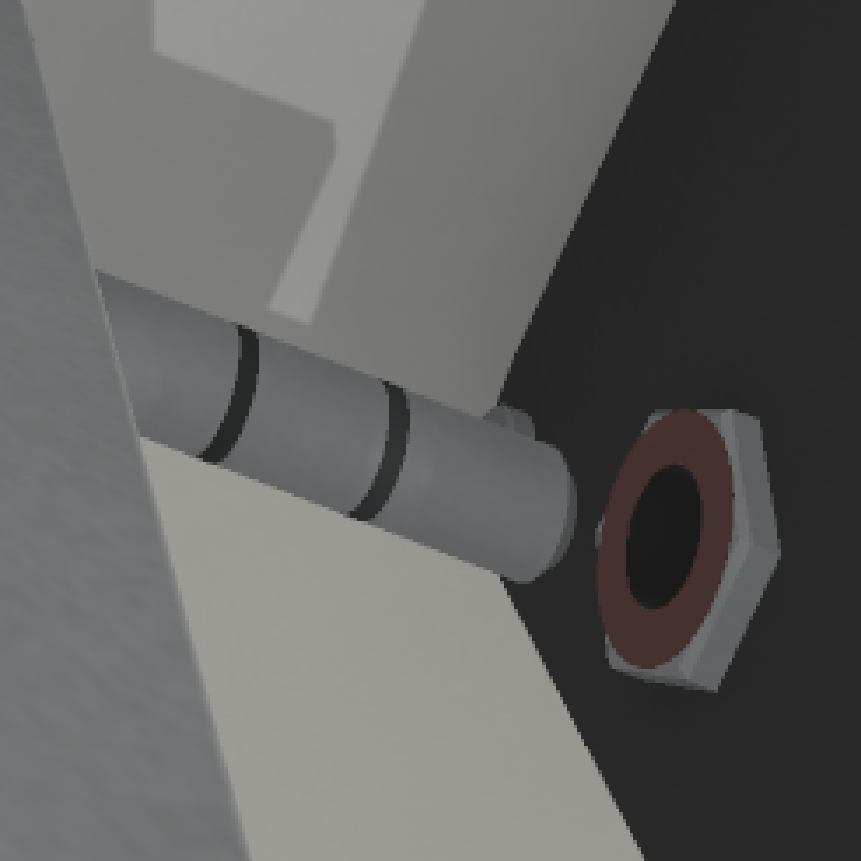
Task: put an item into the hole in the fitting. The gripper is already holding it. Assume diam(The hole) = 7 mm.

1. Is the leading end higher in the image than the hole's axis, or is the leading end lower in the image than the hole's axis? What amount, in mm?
lower, 1.2 mm

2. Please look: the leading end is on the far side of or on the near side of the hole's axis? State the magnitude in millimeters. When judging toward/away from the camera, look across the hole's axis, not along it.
near side, 3.7 mm

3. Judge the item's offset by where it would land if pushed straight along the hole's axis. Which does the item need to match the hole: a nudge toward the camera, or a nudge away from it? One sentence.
It needs a nudge away from the camera.

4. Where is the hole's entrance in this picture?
(663, 536)

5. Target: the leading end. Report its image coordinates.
(553, 520)

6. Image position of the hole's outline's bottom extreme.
(645, 608)

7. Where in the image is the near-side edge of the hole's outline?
(698, 549)

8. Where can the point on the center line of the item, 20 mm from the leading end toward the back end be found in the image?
(161, 369)

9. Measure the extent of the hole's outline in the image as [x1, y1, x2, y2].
[625, 464, 702, 610]

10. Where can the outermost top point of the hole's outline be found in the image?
(680, 464)

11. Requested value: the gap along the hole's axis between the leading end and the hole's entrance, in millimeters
7.3 mm

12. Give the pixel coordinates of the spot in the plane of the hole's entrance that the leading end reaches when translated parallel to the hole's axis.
(695, 575)

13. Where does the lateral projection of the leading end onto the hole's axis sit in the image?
(526, 483)

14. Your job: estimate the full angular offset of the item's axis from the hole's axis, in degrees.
0°

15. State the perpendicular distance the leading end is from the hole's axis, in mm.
3.9 mm
